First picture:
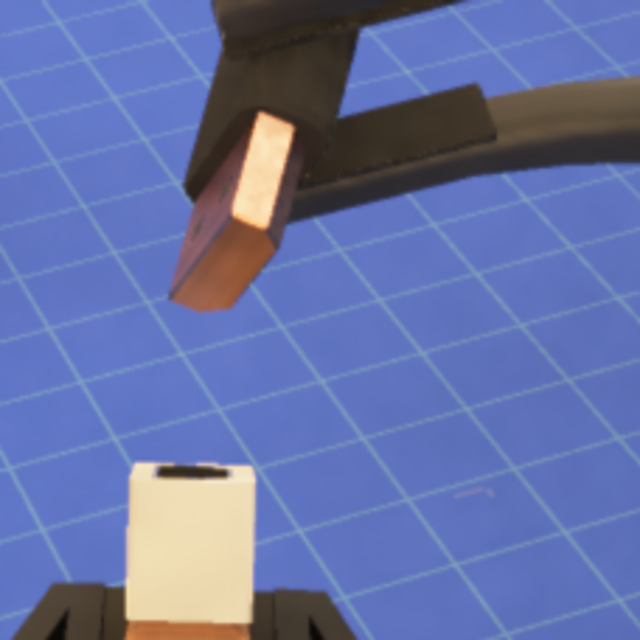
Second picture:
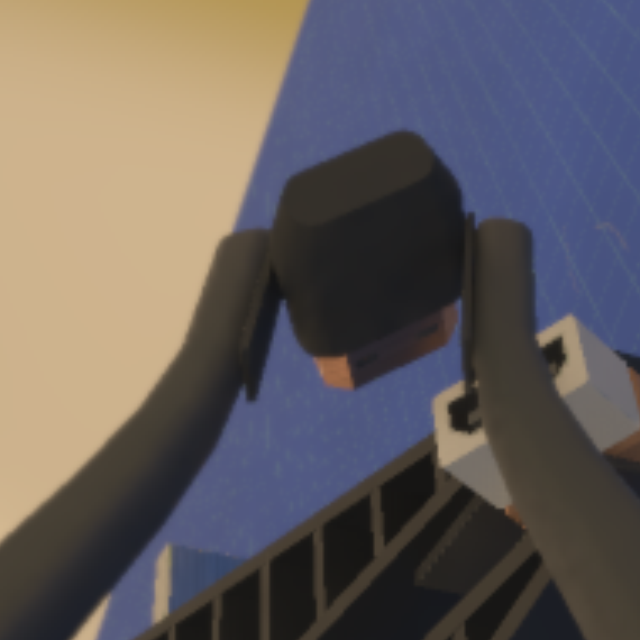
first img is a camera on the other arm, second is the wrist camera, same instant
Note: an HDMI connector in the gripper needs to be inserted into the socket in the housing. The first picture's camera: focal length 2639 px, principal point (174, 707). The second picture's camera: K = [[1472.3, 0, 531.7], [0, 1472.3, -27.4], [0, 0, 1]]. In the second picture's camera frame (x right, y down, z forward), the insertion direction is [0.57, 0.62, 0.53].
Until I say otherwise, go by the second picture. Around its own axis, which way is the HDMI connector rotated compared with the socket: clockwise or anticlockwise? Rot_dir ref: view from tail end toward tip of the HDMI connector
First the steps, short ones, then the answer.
Across its tip, its midline runs from (324, 382) to (456, 318)
Matched to the socket, that would run from (319, 365) to (462, 335)
So it's rolled about 16° anticlockwise
=> Anticlockwise
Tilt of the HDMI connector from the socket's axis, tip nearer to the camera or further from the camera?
Further
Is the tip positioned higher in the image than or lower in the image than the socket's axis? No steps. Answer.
Lower
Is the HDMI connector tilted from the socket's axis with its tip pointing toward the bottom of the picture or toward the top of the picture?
Down
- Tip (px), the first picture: (226, 270)
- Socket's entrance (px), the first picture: (193, 472)
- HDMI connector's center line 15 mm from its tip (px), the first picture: (272, 102)
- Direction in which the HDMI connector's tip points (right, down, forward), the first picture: [-0.23, 0.89, -0.38]
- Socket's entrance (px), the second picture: (507, 390)
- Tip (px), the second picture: (391, 350)
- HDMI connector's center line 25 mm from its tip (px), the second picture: (363, 200)
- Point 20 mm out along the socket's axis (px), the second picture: (384, 290)
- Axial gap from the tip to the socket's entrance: 14.9 mm
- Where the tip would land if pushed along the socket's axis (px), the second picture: (482, 421)
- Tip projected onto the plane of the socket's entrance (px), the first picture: (219, 476)
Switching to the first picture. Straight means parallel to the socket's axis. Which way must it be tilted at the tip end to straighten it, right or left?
right
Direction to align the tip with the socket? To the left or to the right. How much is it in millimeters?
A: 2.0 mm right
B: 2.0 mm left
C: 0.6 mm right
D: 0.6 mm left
B
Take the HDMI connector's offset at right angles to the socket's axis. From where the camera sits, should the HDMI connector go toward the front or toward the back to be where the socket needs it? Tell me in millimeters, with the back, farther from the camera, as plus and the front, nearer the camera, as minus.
+3.4 mm
